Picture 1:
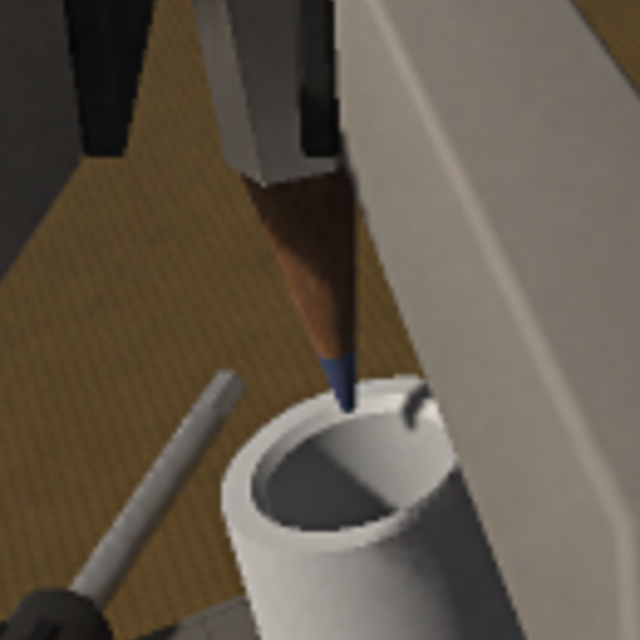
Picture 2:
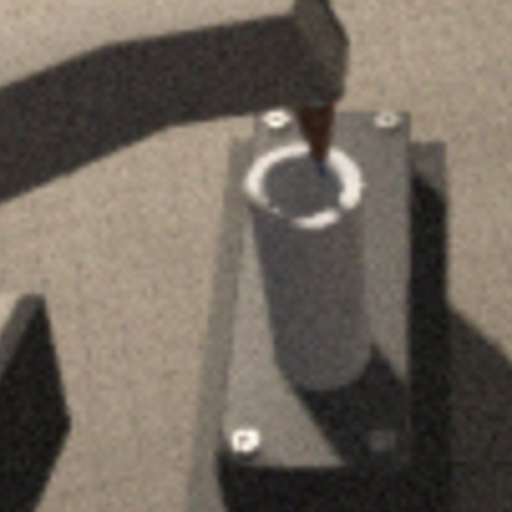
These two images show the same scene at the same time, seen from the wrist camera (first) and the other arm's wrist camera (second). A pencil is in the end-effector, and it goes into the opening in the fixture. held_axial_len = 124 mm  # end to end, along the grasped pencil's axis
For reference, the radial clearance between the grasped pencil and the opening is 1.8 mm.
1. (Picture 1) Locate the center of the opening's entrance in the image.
(356, 460)
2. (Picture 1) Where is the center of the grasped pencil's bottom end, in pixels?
(348, 409)
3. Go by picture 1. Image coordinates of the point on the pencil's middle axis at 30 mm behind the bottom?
(272, 24)
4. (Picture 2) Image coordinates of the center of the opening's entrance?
(303, 185)
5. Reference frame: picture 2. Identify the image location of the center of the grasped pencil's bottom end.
(321, 176)
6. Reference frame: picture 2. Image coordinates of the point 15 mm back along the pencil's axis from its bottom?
(314, 113)
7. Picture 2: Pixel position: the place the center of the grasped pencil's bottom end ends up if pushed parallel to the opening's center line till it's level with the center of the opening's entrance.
(322, 185)
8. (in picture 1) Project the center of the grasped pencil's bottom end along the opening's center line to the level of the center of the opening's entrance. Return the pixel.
(355, 434)
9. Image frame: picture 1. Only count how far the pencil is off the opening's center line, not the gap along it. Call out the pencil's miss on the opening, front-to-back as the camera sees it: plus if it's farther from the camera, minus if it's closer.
+3 mm
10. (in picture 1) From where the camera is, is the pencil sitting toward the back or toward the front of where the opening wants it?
back
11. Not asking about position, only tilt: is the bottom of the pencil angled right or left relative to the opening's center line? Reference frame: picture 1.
left
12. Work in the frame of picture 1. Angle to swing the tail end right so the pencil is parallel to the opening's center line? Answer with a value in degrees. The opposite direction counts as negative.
-3.4
